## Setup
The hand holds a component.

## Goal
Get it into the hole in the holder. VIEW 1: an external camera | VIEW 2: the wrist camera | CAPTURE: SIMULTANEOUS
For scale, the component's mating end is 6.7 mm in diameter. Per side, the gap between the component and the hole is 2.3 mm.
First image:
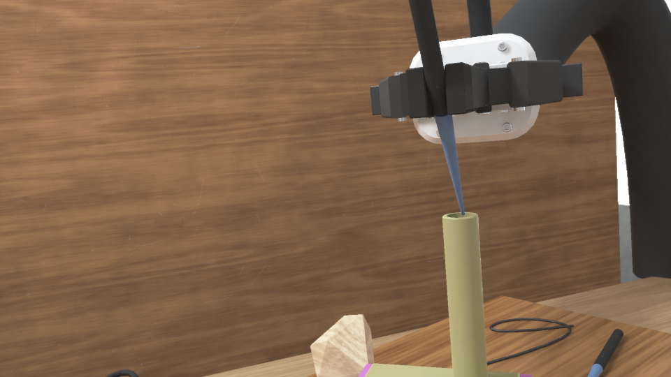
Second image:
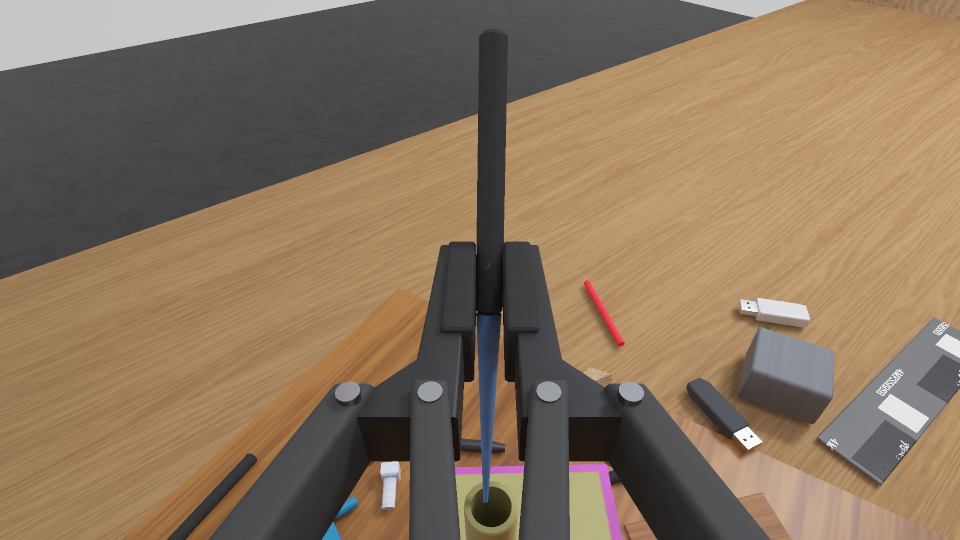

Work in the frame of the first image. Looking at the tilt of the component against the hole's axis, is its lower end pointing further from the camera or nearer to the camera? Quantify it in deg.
33 deg further

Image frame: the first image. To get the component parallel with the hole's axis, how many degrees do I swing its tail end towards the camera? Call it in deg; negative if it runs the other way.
-33

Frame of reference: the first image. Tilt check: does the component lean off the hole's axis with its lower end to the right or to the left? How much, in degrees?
6 deg right

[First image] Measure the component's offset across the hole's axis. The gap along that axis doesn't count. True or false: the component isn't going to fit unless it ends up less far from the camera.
False
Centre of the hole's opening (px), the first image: (460, 215)
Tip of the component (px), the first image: (463, 214)
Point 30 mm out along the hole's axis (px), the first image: (455, 146)
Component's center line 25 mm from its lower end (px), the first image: (454, 170)
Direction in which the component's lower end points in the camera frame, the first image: [0.28, 0.75, 0.60]
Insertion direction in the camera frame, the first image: [0.09, 0.99, 0.11]
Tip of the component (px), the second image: (485, 501)
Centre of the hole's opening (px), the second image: (491, 506)
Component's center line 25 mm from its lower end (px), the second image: (487, 415)
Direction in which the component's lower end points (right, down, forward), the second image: [-0.02, 0.99, 0.14]
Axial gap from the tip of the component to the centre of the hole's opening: 0.5 mm
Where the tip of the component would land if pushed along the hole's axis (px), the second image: (485, 502)
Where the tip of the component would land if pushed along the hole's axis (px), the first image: (463, 215)
